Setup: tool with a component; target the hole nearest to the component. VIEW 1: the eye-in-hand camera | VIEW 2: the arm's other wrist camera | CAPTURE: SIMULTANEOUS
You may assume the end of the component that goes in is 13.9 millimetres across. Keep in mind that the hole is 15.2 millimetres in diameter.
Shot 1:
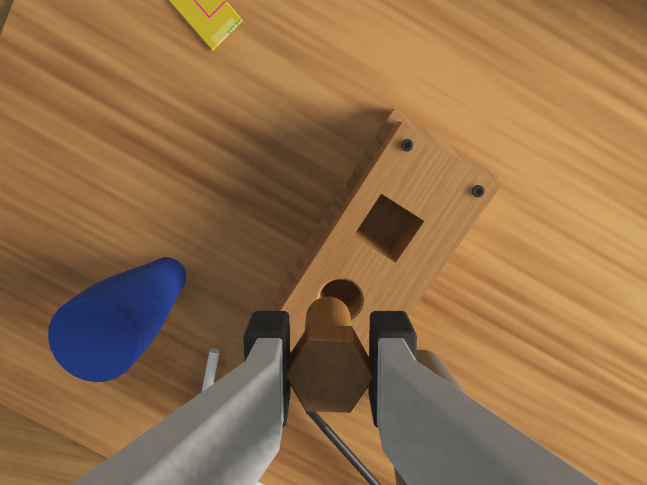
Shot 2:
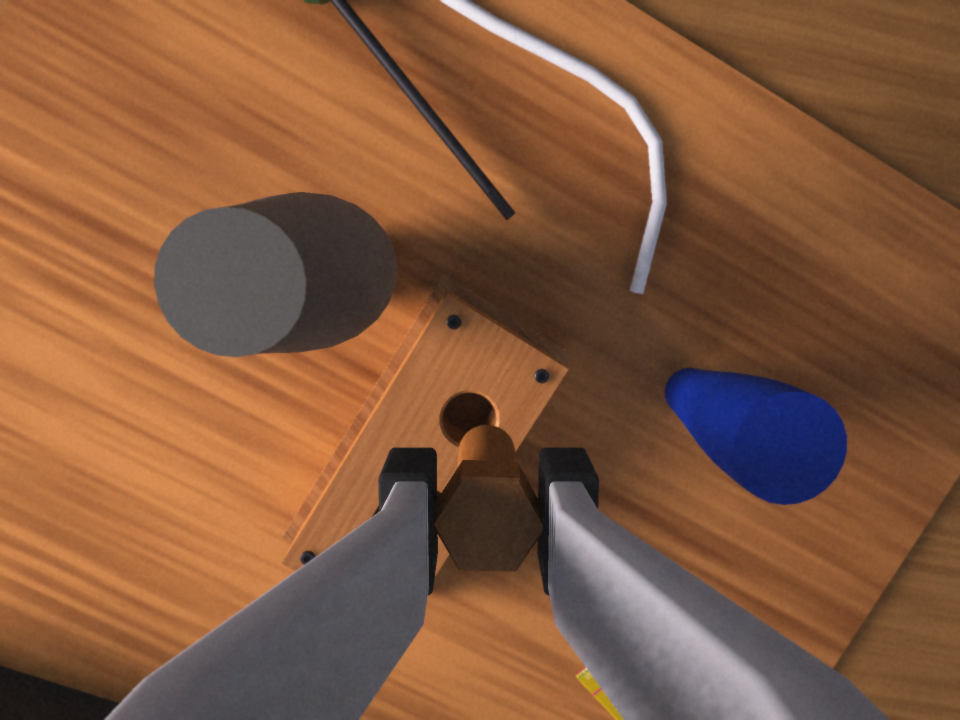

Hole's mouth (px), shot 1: (340,300)
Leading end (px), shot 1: (328,317)
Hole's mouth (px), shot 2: (469,419)
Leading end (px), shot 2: (486,452)
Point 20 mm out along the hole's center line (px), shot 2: (472,438)
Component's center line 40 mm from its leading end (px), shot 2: (488,518)
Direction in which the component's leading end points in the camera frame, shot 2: [0.00, -0.19, 0.98]
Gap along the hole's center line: 2.41 cm
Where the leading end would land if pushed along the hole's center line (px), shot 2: (481,428)
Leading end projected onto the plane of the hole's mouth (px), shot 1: (330,293)
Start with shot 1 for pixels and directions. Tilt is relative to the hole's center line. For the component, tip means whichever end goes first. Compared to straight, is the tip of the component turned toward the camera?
No
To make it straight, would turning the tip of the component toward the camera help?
Yes
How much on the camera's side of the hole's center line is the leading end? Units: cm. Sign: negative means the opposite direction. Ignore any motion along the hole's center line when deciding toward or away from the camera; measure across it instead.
0.21
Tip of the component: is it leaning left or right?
Left.
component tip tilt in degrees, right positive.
-3
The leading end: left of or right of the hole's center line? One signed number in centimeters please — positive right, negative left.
-0.36
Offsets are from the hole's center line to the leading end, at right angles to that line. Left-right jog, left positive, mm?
-3.6 mm
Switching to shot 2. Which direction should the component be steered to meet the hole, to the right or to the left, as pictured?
It should be steered to the left.
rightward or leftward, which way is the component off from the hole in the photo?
rightward
